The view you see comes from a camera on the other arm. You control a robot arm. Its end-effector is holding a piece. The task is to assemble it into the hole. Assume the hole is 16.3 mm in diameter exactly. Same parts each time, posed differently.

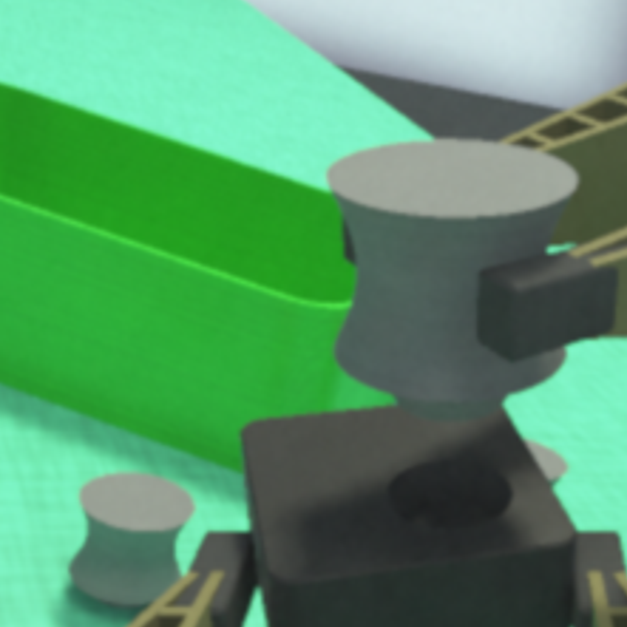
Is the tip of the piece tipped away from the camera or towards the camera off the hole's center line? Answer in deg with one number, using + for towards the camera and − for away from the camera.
0.0
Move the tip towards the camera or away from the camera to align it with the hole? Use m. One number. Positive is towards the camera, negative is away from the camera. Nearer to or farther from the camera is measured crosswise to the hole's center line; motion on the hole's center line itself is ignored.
0.0000
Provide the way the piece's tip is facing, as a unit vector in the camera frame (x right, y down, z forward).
[-0.03, 0.87, 0.49]
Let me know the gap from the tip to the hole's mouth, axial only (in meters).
0.0141 m

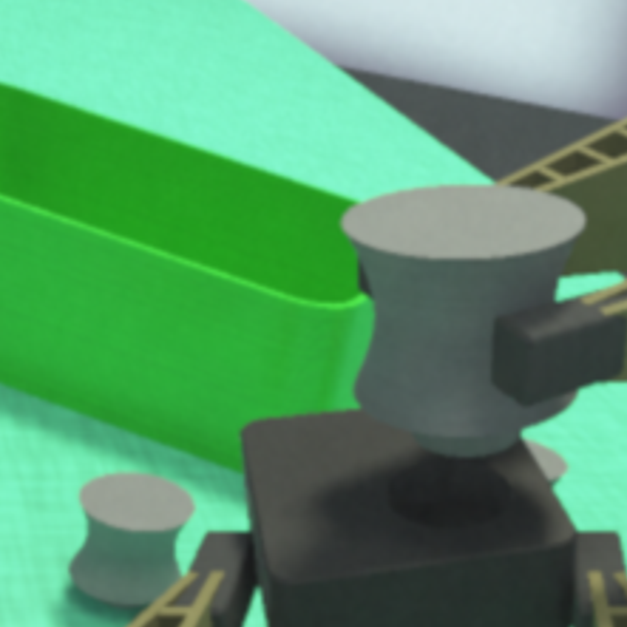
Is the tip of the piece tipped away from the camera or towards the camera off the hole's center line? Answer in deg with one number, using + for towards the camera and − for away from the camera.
1.8
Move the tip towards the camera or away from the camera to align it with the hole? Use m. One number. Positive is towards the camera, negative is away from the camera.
0.0015
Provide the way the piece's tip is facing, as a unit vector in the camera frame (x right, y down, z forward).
[0.00, 0.89, 0.46]
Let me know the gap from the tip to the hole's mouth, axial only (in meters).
0.0083 m

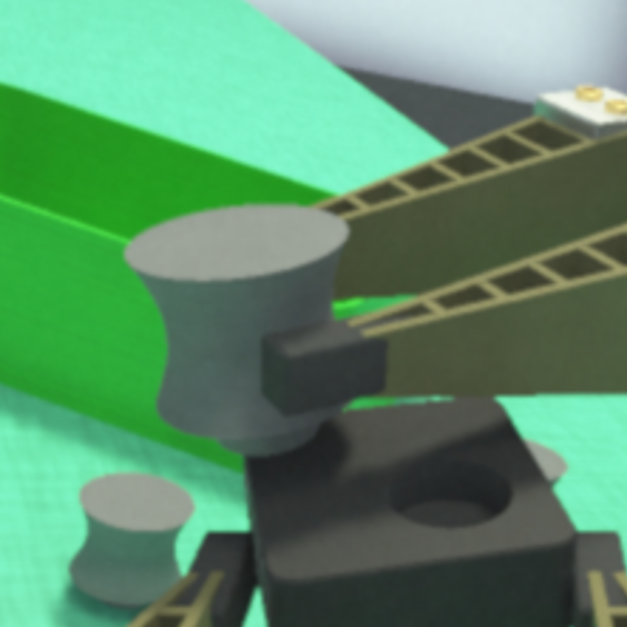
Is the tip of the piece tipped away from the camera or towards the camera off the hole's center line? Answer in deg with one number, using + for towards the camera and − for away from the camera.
1.5
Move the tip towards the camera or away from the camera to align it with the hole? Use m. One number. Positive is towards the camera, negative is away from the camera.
0.0167
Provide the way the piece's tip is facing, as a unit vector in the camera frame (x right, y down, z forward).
[0.05, 0.88, 0.47]
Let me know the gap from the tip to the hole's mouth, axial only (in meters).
0.0007 m

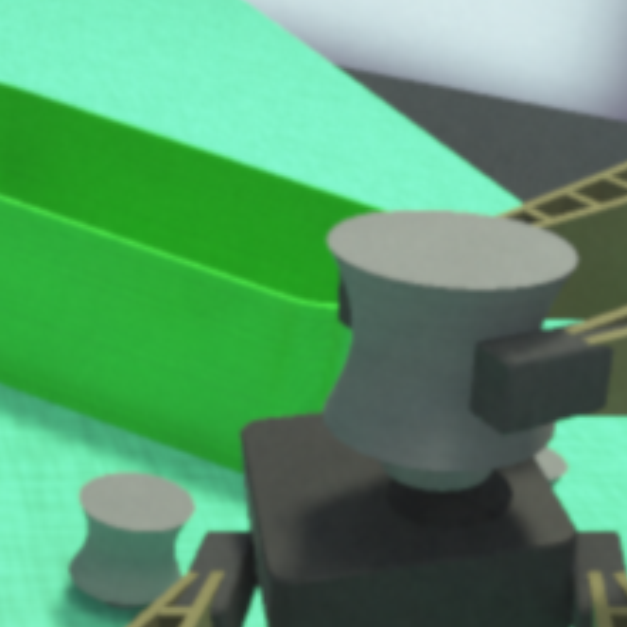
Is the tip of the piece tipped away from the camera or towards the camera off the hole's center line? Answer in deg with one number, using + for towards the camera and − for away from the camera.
2.9
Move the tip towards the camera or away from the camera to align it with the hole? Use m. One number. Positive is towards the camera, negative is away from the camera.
-0.0041
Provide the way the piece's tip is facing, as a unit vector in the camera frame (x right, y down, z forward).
[-0.09, 0.89, 0.44]
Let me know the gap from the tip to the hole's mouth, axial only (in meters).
0.0069 m
